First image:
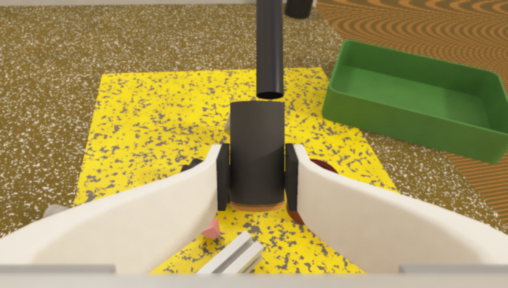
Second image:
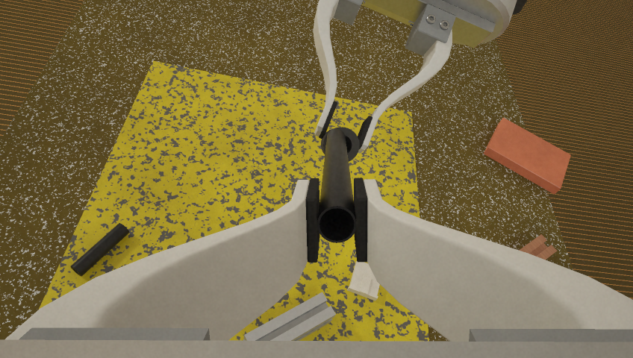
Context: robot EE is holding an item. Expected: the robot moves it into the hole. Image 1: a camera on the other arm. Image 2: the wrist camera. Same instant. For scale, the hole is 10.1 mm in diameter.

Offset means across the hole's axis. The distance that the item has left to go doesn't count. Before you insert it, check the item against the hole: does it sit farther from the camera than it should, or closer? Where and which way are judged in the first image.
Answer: Closer
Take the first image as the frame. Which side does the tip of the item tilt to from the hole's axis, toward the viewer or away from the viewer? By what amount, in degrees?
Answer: Toward, 11°
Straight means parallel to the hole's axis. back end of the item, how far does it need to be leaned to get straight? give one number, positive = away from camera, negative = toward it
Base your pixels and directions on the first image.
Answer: -11°
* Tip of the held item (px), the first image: (269, 95)
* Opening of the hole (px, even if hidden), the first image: (257, 103)
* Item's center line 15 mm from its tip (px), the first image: (269, 50)
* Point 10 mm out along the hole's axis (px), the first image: (257, 71)
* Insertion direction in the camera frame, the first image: [0.00, 1.00, 0.02]
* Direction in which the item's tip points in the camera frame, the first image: [0.00, 0.99, -0.17]
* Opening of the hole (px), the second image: (341, 145)
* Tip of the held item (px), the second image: (336, 137)
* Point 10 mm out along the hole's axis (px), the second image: (343, 145)
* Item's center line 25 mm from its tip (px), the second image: (336, 147)
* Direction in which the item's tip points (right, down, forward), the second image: [0.03, -0.25, 0.97]
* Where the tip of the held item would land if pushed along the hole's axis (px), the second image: (335, 137)
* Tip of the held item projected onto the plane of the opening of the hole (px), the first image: (269, 102)
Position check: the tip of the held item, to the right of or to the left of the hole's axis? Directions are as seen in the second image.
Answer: Left
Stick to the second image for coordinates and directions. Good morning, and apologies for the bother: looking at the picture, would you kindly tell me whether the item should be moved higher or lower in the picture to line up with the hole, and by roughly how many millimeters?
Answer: Lower, by 3.6 mm
